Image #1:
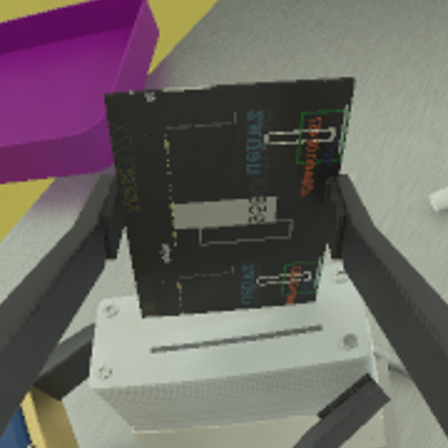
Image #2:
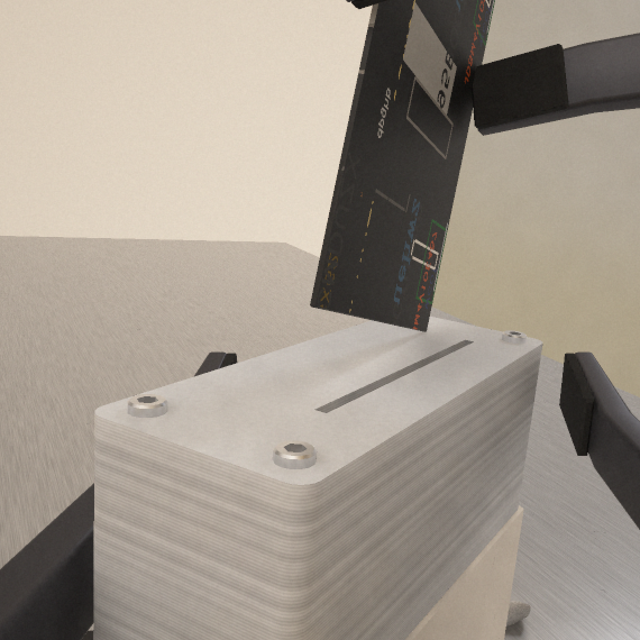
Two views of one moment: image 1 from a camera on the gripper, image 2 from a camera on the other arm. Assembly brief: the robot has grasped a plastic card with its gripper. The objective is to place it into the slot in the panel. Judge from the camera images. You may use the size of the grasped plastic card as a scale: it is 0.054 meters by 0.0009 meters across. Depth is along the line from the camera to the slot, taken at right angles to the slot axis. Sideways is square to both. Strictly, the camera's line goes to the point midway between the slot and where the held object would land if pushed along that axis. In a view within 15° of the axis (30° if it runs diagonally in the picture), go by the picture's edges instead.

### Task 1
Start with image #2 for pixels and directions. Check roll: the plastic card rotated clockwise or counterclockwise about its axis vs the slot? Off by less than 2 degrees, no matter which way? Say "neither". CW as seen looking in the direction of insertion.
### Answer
counterclockwise
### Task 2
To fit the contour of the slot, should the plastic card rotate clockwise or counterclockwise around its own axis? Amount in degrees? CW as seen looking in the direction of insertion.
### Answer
6 degrees clockwise
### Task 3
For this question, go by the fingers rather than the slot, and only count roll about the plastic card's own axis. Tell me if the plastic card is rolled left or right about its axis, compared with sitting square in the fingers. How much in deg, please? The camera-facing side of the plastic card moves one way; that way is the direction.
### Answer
6 degrees right
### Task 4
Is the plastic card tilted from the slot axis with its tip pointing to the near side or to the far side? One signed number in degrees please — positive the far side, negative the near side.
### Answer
-14
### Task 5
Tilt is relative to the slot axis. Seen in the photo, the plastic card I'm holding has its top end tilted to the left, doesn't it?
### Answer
No
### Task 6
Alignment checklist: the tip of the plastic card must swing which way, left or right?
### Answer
right
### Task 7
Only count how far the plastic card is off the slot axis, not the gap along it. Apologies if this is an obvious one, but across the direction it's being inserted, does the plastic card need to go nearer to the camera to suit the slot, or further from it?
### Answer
nearer
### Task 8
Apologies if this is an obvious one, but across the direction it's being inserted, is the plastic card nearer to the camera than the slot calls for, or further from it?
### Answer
further
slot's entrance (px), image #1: [234, 340]
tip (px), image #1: [229, 310]
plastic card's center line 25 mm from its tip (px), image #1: [229, 261]
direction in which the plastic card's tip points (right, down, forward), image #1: [0.00, 0.73, 0.68]
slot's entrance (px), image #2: [408, 369]
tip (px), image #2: [379, 322]
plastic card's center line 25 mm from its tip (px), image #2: [408, 183]
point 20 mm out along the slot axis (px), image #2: [420, 256]
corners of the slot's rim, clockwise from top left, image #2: [315, 409], [464, 340], [473, 342], [327, 412]
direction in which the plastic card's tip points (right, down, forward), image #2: [-0.20, 0.98, -0.01]
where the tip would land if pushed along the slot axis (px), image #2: [375, 360]
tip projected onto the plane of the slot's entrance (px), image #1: [235, 321]
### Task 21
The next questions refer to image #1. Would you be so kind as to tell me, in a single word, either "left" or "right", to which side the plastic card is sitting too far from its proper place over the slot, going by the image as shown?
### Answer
right
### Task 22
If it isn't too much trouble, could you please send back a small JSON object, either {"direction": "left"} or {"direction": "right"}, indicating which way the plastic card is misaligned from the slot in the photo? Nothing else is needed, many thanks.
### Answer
{"direction": "right"}
